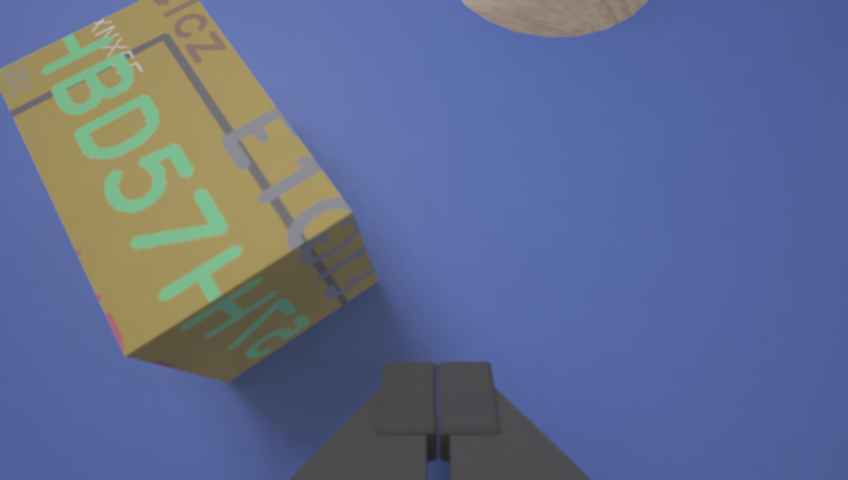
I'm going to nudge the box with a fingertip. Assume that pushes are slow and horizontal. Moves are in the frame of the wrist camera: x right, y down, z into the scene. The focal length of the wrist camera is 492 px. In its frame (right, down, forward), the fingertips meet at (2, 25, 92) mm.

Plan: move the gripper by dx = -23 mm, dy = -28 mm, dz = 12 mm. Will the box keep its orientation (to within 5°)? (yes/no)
no

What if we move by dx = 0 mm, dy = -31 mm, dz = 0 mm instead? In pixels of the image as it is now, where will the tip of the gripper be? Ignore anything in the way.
(437, 209)
